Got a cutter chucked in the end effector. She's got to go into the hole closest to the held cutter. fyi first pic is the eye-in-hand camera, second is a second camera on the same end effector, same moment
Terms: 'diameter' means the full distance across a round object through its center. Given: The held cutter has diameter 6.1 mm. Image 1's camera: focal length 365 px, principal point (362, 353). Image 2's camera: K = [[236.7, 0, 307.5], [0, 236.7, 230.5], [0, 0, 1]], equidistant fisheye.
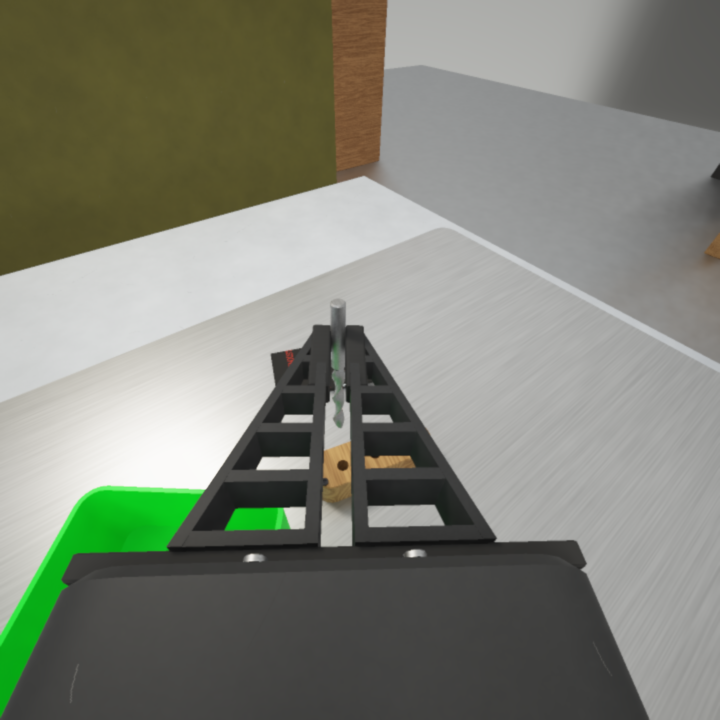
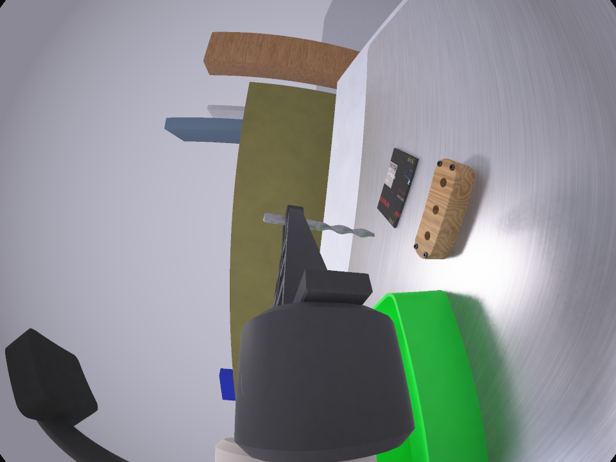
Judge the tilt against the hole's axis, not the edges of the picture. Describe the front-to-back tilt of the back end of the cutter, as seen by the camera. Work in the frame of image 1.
Leaning away from the camera
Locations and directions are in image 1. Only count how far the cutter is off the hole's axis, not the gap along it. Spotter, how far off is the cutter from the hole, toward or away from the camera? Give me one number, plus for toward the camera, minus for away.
+2.3 mm
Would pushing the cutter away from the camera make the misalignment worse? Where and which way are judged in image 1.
No
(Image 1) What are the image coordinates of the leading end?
(338, 424)
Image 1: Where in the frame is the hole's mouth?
(342, 465)
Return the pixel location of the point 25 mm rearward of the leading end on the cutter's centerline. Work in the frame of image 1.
(338, 391)
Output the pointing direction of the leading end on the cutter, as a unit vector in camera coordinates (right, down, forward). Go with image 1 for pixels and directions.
[-0.04, 0.75, 0.66]
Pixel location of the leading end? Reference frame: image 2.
(373, 234)
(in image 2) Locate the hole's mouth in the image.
(427, 235)
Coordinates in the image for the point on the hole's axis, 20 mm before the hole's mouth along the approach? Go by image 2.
(407, 234)
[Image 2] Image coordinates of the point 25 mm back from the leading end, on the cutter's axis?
(339, 229)
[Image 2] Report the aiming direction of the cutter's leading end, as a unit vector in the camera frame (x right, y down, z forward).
[0.98, 0.15, 0.15]
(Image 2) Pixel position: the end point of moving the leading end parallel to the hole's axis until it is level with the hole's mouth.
(427, 239)
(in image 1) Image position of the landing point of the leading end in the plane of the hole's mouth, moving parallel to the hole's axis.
(340, 469)
